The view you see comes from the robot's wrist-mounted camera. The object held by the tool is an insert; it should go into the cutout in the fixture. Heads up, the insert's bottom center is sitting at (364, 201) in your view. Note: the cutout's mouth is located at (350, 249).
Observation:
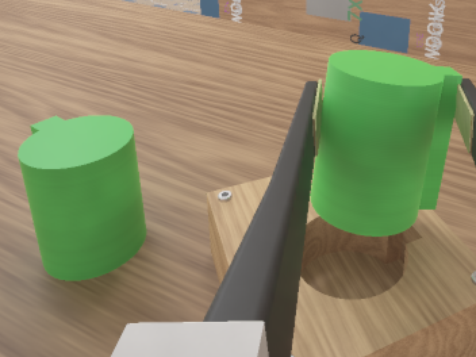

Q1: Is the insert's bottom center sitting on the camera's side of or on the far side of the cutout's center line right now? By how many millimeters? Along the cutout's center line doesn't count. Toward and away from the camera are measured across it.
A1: 8.6 mm to the far side
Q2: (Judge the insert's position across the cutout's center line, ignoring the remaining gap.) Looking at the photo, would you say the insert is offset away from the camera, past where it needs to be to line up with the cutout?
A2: Yes
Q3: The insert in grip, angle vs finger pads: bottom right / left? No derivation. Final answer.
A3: Left
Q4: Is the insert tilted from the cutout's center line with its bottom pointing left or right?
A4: Left
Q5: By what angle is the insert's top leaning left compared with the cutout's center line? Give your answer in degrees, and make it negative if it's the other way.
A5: -5
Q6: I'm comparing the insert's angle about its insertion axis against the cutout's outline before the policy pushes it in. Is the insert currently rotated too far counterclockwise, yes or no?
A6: No.
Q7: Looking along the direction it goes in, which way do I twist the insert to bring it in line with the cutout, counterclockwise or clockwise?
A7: Twist it 15° counterclockwise.
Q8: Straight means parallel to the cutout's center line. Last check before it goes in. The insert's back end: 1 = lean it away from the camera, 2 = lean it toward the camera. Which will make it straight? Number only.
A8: 2
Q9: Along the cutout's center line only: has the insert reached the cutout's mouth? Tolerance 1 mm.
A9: No
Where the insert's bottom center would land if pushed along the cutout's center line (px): (362, 230)
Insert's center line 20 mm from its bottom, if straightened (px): (367, 147)
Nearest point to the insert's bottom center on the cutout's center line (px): (352, 219)
